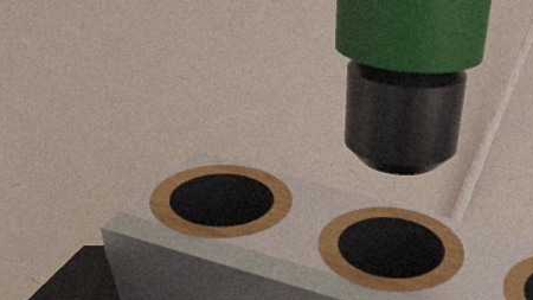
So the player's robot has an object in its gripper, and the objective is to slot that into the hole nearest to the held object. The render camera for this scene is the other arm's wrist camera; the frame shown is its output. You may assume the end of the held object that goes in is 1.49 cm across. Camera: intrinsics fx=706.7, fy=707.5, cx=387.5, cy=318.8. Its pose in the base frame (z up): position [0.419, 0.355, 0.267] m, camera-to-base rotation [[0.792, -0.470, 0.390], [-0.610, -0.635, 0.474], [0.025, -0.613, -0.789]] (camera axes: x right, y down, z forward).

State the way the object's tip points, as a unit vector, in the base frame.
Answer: [-0.22, -0.20, -0.95]
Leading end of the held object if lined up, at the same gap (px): [400, 168]
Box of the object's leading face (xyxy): [360, 144, 437, 175]
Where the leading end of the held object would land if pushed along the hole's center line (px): [390, 236]

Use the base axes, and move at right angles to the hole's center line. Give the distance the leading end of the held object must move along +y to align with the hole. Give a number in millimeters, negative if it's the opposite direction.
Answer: -2.0

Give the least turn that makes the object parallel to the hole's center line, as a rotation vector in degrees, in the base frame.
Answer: [5, -3, 0]

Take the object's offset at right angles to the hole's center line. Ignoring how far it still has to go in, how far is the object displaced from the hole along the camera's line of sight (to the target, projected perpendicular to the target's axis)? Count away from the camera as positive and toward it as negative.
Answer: +2.4 mm

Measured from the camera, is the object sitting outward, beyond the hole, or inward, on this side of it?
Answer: Outward
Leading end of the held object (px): [399, 159]
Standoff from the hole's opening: 12.3 mm

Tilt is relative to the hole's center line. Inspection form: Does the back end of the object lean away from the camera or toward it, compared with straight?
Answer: The back end leans 5° away from the camera.

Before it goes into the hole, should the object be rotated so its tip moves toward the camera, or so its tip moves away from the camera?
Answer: It should be rotated so its tip moves away from the camera.
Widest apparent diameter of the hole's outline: 108 px
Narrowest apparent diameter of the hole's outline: 61 px
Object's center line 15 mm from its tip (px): [409, 42]

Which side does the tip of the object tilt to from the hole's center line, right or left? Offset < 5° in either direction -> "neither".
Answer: neither
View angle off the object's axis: 68°
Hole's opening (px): [391, 246]
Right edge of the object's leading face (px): [437, 163]
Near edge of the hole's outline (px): [388, 278]
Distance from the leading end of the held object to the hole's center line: 2.4 mm
